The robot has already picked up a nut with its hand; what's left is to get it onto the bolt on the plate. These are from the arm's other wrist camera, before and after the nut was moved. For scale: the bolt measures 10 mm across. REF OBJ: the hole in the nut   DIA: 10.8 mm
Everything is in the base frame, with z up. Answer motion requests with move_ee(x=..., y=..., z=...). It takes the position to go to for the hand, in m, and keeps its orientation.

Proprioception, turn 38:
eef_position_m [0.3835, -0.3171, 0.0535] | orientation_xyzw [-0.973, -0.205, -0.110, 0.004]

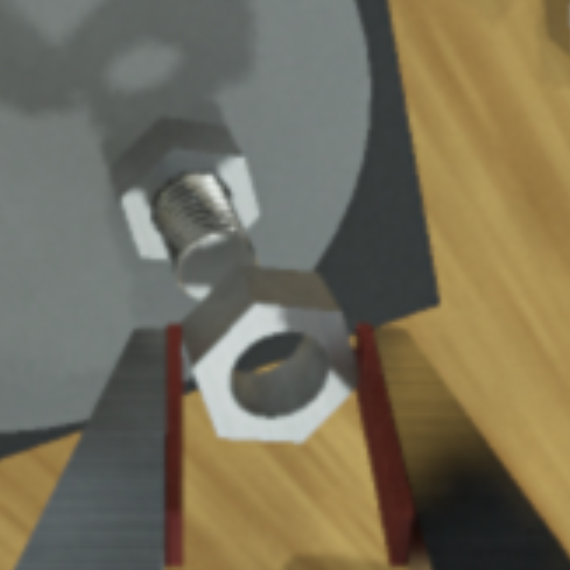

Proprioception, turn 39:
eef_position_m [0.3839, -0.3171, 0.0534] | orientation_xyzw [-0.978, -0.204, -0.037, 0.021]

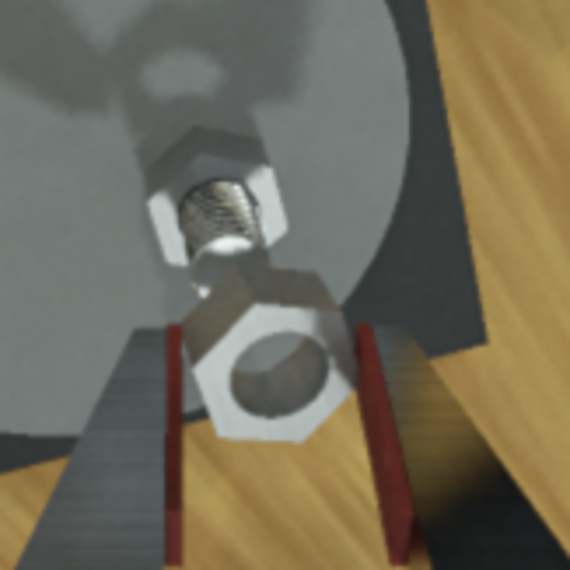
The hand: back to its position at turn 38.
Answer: move_ee(x=0.3835, y=-0.3171, z=0.0535)

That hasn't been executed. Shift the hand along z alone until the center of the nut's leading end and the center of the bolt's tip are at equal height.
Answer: move_ee(x=0.3839, y=-0.3171, z=0.0411)
